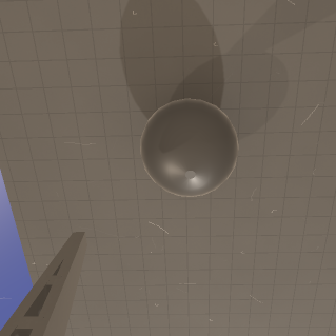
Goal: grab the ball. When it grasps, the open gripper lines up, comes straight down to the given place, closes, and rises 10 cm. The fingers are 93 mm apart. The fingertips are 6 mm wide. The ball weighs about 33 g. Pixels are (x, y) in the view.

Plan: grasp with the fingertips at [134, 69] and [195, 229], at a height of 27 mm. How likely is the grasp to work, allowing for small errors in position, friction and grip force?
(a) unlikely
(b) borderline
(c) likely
b
